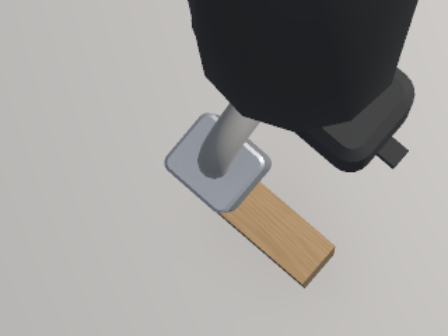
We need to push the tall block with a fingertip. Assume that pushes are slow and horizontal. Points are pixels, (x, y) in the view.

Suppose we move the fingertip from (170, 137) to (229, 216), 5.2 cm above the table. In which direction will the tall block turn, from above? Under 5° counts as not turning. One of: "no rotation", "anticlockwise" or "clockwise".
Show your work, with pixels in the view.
In the view, it goes mostly down.
The center of mass is at (269, 225).
The push's line passes left of the center of mass.
Pushing down, left of the center of mass, turns it counterclockwise.
Answer: anticlockwise
